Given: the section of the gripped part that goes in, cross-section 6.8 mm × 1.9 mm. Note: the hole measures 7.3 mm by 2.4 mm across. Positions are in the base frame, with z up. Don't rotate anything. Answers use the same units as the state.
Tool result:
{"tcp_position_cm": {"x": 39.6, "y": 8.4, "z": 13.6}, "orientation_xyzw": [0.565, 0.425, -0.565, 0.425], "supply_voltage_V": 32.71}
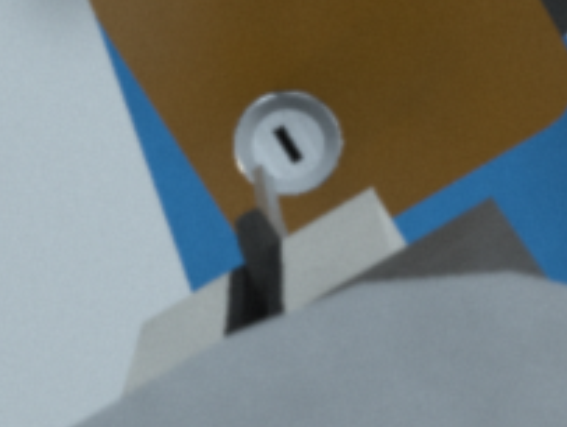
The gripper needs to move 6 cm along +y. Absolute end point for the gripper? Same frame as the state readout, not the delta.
{"x": 39.6, "y": 14.4, "z": 13.6}
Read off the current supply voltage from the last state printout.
32.71 V
